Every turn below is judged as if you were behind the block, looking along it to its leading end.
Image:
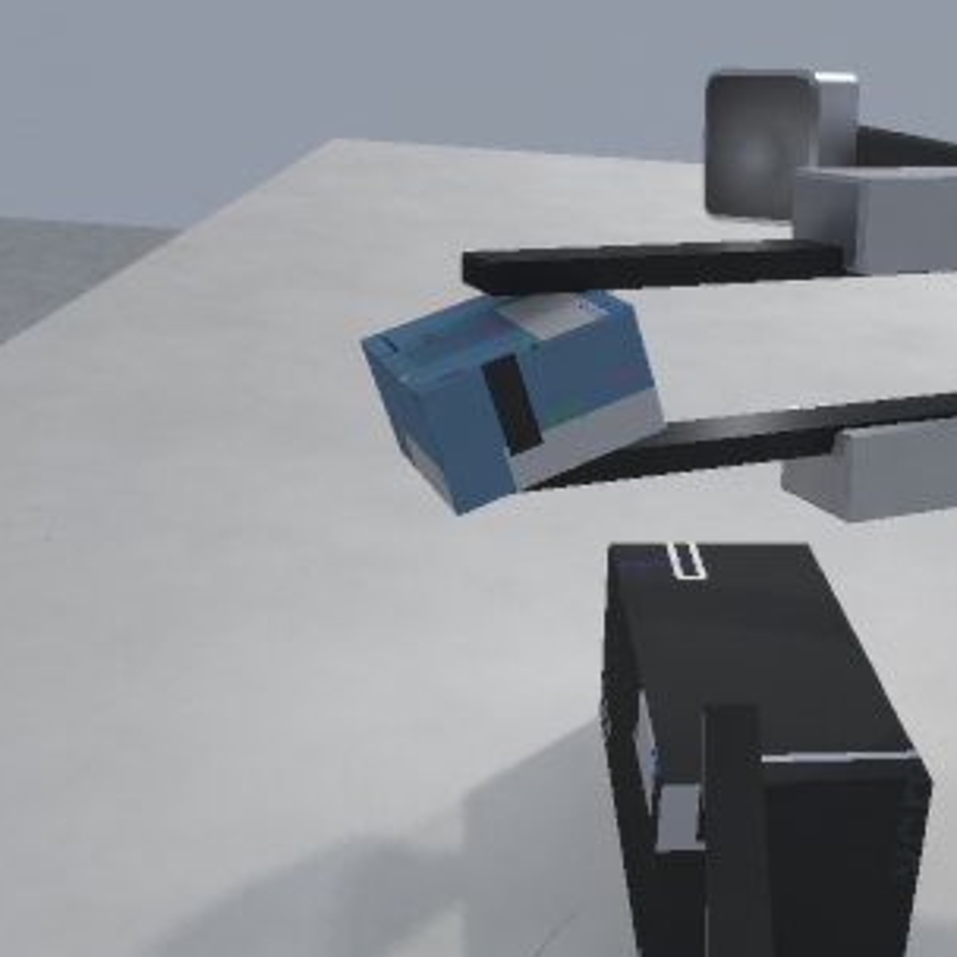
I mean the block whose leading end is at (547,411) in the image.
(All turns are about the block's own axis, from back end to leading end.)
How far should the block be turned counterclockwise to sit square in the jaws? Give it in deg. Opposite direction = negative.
18
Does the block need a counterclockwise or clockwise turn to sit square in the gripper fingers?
Counterclockwise
